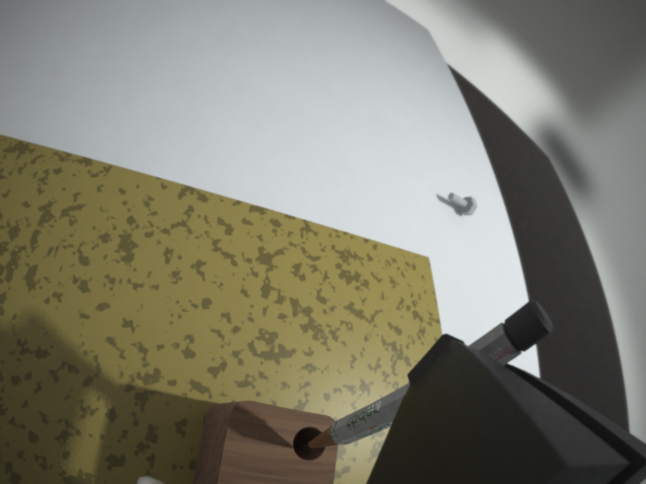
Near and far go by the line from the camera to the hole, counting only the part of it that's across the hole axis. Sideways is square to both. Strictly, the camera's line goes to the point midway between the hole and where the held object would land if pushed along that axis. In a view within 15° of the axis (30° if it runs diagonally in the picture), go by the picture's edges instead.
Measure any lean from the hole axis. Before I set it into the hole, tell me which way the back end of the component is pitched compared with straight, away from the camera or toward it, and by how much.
Away from the camera by 6.7°
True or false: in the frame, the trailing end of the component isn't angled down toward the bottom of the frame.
True
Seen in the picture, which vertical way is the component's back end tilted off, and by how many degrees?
Up, 18.1°
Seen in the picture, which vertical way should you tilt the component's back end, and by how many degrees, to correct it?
Down, 18.1°
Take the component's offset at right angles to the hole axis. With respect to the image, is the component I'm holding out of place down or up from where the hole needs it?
down
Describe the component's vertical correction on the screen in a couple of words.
Move it up
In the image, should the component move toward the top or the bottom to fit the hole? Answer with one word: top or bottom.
top
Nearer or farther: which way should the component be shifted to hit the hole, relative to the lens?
Farther
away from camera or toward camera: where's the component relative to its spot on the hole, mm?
toward camera, 4.1 mm
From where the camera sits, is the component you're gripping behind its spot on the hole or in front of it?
In front
